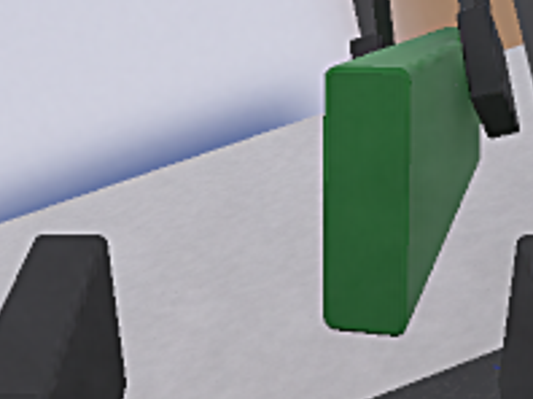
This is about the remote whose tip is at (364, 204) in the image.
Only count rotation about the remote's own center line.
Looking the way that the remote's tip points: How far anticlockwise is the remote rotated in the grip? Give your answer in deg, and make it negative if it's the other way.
15

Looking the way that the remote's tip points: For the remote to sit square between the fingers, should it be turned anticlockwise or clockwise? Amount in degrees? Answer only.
15° clockwise

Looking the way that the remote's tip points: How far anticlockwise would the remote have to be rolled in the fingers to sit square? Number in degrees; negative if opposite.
-15
